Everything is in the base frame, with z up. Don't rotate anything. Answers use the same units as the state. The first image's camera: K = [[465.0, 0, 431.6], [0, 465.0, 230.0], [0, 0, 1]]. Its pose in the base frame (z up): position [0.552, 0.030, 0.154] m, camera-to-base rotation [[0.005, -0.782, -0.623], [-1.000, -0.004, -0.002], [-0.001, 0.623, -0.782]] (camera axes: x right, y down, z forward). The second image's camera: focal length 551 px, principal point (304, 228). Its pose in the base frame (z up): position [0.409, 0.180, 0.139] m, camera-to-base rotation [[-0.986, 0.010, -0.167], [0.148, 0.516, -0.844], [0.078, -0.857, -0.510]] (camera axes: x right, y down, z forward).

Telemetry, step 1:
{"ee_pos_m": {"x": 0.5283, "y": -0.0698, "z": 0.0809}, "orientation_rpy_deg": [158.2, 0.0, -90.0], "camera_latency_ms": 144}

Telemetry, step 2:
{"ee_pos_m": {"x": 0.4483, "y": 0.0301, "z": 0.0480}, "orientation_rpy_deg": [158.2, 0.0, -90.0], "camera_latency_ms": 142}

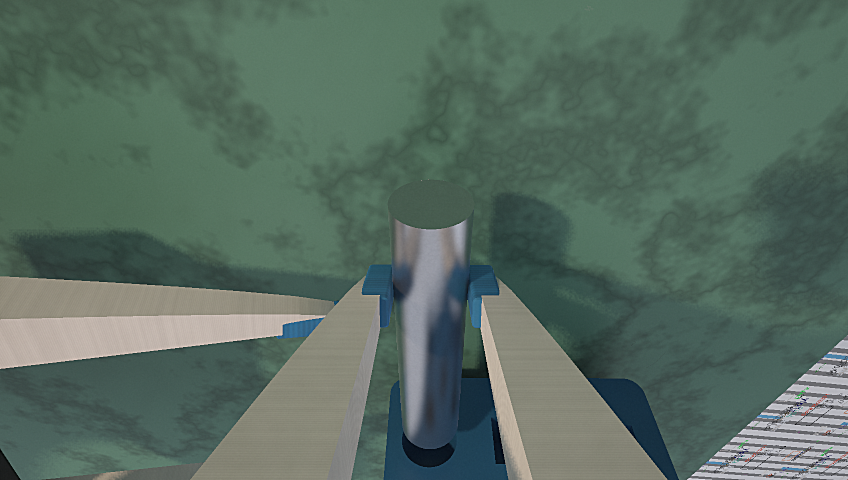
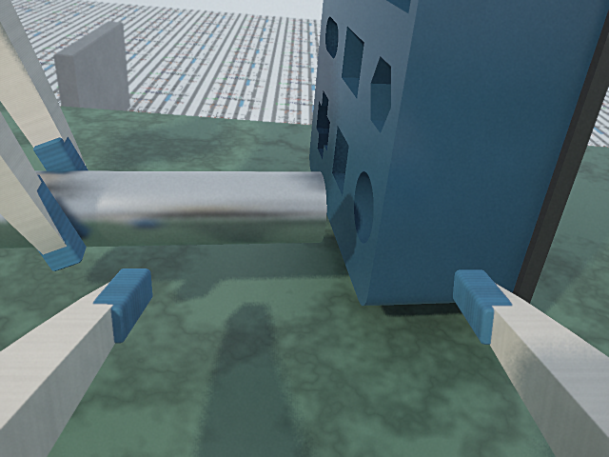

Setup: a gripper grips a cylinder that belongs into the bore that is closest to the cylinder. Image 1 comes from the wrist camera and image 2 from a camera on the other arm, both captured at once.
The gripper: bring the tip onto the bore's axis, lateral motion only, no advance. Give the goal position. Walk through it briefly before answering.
Now at {"x": 0.4483, "y": 0.0301, "z": 0.0480}
Move by {"x": 0.0000, "y": 0.0003, "z": 0.0000}
x: 0.4483 + 0.0000 = 0.4483
y: 0.0301 + 0.0003 = 0.0304
z: 0.0480 + 0.0000 = 0.0480
Answer: {"x": 0.4483, "y": 0.0304, "z": 0.0480}
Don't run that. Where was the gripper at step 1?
{"x": 0.5283, "y": -0.0698, "z": 0.0809}
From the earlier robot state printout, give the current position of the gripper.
{"x": 0.4483, "y": 0.0301, "z": 0.0480}
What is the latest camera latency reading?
142 ms
